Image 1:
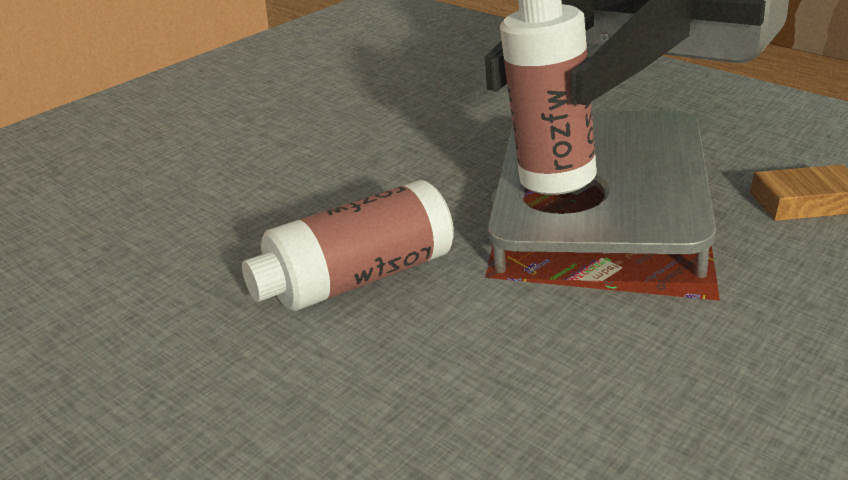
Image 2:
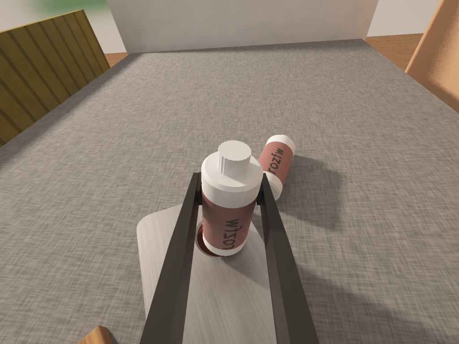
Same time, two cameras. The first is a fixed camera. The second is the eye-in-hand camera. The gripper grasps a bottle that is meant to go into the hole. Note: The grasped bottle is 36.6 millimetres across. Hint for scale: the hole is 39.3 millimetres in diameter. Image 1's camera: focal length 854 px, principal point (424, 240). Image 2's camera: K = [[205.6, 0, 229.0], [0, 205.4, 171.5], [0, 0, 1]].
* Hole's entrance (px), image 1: (563, 190)
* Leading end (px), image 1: (558, 178)
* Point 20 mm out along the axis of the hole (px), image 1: (562, 152)
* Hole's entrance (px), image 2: (219, 233)
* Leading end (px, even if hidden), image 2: (224, 235)
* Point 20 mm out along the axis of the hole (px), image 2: (218, 220)
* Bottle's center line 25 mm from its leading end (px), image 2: (226, 219)
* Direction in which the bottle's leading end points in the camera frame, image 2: [-0.08, 0.72, 0.69]
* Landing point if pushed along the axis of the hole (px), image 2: (224, 237)
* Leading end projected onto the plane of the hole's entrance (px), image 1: (558, 184)
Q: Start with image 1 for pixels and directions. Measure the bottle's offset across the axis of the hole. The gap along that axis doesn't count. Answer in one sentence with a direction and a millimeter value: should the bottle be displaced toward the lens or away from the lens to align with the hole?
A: It should be displaced 5.6 mm toward the lens.
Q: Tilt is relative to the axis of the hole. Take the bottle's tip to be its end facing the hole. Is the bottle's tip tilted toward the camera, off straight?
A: Yes.
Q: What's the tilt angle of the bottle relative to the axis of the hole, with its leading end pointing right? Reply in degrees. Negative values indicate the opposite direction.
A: 4
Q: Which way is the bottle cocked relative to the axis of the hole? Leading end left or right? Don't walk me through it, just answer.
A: Right
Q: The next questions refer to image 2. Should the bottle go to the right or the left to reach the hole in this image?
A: The left
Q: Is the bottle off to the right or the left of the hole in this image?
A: The right
